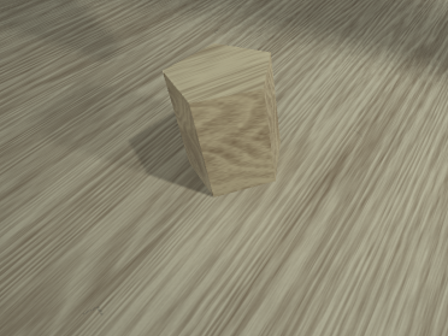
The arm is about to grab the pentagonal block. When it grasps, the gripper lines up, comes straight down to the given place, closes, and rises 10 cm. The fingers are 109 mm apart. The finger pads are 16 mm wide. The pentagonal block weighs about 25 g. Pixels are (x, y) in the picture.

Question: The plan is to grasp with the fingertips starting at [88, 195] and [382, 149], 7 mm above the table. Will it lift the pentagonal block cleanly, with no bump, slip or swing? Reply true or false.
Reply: true
